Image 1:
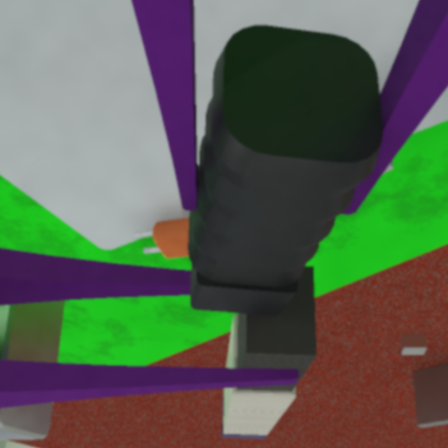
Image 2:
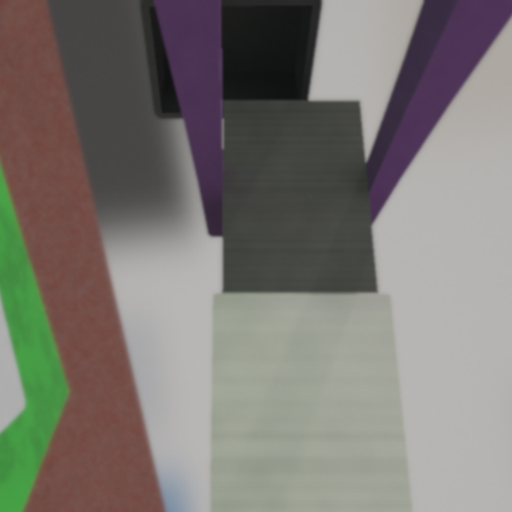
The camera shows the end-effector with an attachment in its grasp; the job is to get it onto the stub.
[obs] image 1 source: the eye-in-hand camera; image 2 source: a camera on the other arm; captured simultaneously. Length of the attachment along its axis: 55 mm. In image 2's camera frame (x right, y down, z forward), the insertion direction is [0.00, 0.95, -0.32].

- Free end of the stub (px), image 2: [286, 137]
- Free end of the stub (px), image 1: [280, 308]
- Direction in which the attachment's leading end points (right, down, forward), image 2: [0.00, 0.90, -0.44]

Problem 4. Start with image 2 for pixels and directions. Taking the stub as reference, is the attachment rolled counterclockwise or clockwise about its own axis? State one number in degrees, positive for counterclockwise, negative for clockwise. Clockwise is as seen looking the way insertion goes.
0

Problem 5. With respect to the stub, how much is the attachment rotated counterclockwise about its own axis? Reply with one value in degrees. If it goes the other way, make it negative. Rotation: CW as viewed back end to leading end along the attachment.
0
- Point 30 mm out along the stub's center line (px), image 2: [282, 21]
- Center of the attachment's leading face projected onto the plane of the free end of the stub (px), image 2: [230, 86]
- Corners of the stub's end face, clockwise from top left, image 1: [246, 264], [313, 266], [316, 355], [245, 353]

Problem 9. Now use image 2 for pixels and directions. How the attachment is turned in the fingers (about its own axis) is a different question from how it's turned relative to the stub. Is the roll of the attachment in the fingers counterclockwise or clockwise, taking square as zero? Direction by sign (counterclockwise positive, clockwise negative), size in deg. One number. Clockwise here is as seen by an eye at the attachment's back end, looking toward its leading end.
0
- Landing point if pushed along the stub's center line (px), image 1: [235, 268]

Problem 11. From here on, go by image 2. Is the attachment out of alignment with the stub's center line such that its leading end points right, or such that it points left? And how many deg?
1 deg right

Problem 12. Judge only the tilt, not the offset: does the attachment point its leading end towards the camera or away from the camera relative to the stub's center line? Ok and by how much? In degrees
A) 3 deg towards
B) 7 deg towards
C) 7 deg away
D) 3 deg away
B

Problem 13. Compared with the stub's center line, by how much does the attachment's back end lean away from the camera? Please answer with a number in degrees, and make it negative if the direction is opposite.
7

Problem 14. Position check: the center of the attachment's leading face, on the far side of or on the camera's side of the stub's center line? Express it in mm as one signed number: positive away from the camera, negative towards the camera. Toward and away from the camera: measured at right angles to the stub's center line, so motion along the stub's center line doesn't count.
-12

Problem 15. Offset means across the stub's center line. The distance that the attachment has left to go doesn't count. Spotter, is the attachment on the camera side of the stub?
Yes
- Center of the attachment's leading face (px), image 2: [230, 63]
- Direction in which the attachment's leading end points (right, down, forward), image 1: [-0.12, 0.32, 0.94]
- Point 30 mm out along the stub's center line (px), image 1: [301, 251]
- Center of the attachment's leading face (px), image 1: [236, 259]
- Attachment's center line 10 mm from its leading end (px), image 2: [230, 28]
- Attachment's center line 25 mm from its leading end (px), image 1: [259, 202]
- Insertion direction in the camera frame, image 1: [0.01, 0.31, 0.95]
